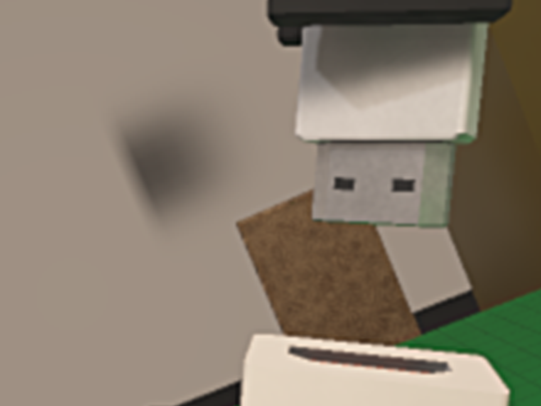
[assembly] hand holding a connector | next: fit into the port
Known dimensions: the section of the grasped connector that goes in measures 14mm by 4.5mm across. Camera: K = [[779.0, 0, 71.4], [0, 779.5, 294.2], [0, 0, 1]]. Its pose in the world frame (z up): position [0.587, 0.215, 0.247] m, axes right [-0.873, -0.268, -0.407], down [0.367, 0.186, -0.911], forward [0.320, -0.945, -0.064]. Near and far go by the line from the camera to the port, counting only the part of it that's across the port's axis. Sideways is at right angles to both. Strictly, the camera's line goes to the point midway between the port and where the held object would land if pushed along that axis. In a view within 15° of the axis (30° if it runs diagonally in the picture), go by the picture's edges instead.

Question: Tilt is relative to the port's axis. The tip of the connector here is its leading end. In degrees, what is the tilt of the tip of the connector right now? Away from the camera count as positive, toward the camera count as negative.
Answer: -4°
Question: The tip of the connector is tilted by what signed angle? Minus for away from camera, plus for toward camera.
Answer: +4°
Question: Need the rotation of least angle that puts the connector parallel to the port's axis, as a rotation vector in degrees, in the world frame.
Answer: [-4, -1, -2]
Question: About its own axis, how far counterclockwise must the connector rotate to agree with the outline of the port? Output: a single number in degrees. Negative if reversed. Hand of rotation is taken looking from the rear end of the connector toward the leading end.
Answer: 18
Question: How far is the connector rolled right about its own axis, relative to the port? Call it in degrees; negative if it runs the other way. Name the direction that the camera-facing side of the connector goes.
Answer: -18
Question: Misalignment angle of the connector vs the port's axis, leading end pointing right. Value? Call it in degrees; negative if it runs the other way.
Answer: 1
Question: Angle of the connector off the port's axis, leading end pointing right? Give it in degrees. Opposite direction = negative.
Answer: 1
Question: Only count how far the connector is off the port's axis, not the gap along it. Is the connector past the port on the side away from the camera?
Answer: Yes
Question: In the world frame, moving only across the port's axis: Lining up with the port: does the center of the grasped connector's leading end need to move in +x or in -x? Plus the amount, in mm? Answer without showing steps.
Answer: +x, 0.9 mm
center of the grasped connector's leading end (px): (375, 224)
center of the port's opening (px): (367, 360)
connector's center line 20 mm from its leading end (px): (391, 37)
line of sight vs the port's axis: 75°
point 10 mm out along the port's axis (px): (379, 256)
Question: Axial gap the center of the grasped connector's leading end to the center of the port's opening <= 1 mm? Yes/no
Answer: no
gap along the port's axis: 11.4 mm
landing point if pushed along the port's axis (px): (364, 324)
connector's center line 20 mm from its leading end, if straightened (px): (395, 35)
